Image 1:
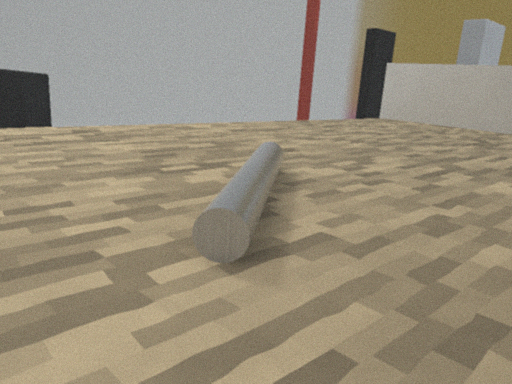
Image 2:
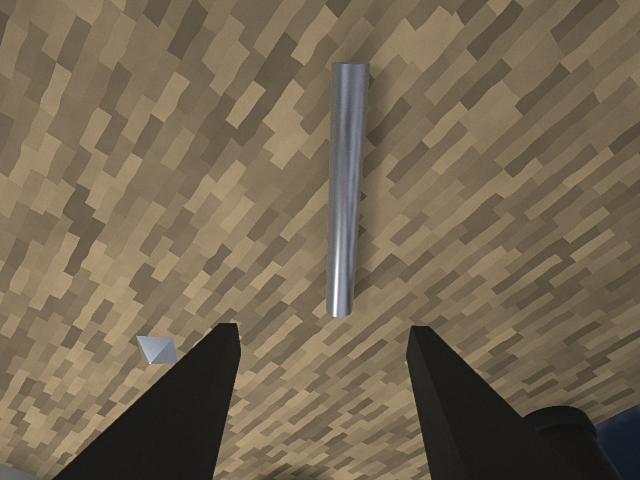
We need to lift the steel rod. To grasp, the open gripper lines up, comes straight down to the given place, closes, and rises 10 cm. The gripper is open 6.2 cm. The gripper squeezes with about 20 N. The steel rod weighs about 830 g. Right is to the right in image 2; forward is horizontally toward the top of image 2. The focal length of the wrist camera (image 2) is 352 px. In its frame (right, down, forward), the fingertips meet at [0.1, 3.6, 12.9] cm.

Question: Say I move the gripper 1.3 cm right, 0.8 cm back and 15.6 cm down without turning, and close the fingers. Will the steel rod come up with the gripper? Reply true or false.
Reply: false

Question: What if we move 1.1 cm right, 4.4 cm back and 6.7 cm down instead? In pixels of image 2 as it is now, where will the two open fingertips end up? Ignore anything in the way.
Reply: [291, 308] and [395, 310]

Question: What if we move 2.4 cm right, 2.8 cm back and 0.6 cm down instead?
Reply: [307, 376] and [454, 379]
